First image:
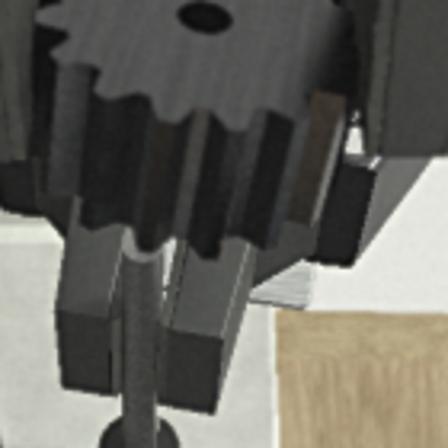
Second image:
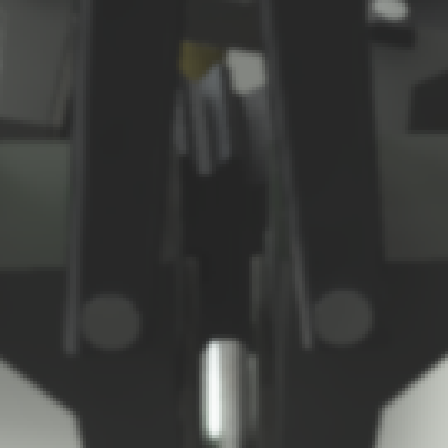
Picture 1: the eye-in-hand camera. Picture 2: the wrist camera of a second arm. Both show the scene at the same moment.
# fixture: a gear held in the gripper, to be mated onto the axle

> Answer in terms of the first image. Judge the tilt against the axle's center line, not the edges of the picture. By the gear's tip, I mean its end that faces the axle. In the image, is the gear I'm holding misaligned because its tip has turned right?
No
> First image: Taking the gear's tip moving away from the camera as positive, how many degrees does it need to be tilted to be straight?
11°
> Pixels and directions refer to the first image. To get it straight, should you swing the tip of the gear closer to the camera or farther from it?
farther
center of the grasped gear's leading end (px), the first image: [181, 146]
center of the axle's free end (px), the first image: [143, 243]
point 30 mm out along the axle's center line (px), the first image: [146, 81]
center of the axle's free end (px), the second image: [227, 360]
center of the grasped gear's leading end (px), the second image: [192, 270]
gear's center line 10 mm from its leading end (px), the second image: [186, 216]
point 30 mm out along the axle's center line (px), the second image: [224, 228]
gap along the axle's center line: 20 mm
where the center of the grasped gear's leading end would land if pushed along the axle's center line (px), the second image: [190, 364]
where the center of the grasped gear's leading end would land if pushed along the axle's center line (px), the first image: [176, 251]
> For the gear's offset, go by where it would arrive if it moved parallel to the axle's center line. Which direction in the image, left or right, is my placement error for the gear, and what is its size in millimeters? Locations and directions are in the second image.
Left, 4 mm
